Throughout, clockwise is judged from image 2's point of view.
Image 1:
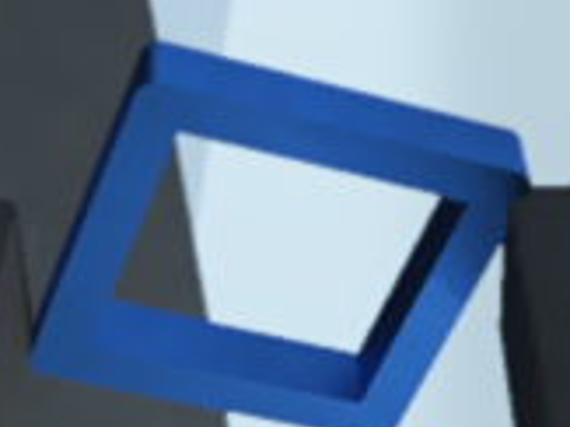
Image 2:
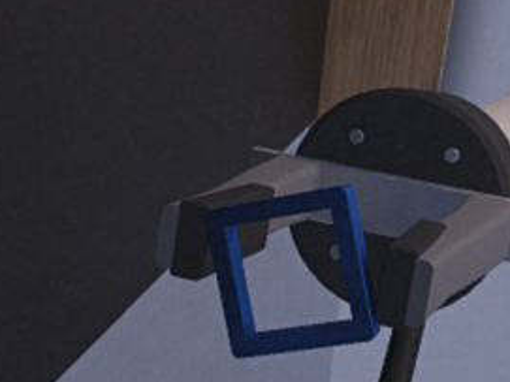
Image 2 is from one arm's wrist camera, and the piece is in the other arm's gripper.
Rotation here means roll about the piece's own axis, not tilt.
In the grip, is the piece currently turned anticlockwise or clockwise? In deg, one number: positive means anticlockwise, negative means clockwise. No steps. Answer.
+21
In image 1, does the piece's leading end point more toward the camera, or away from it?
Away
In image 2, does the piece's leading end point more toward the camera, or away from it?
Toward
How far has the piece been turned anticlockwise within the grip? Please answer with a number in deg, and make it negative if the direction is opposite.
+21
